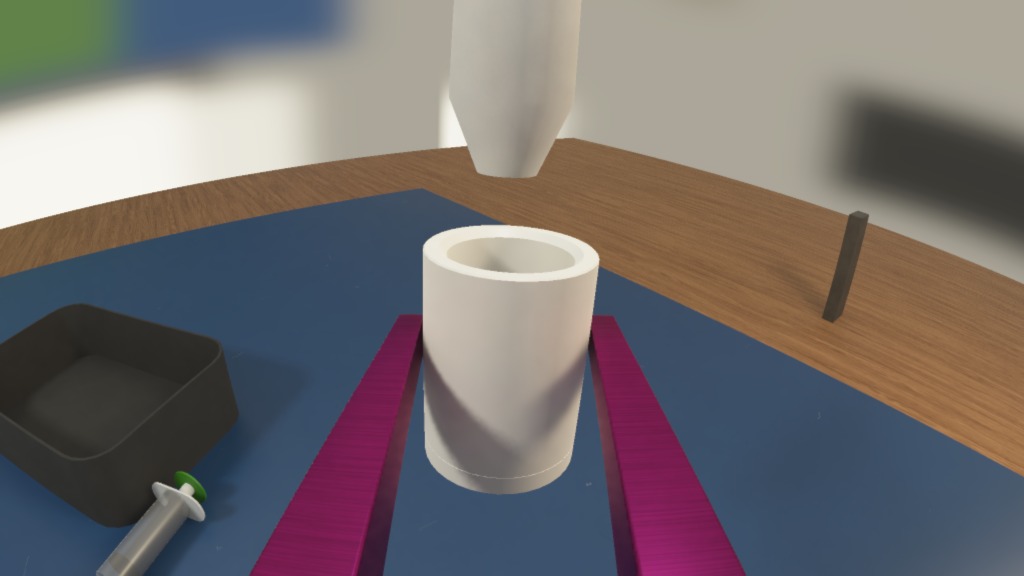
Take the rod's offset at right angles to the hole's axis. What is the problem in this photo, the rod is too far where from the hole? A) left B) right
A
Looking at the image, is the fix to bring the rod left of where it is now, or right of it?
The fix is to bring it right.
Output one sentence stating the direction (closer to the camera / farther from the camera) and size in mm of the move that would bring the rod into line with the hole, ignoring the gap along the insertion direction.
Move it 10 mm closer to the camera.
